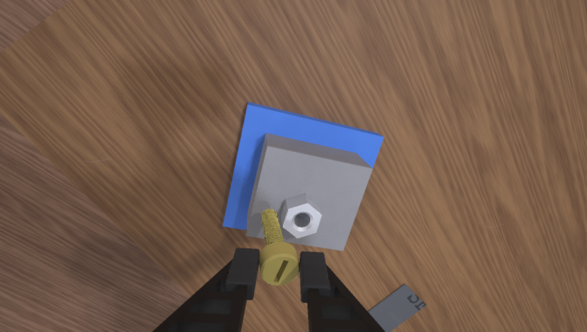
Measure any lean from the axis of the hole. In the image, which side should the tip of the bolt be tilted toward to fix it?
Right
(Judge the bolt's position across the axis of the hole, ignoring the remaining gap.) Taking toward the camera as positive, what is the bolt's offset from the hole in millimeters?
8.0 mm
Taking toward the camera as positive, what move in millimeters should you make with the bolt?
-8.0 mm
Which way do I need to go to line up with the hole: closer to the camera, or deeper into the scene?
Deeper into the scene.
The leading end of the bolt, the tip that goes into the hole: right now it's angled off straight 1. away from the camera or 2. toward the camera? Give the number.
2
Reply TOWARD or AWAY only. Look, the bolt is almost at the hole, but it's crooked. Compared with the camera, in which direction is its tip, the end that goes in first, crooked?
TOWARD
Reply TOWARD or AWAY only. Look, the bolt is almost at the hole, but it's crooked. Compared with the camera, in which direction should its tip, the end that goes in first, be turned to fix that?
AWAY
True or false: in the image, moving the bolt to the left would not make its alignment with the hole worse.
False
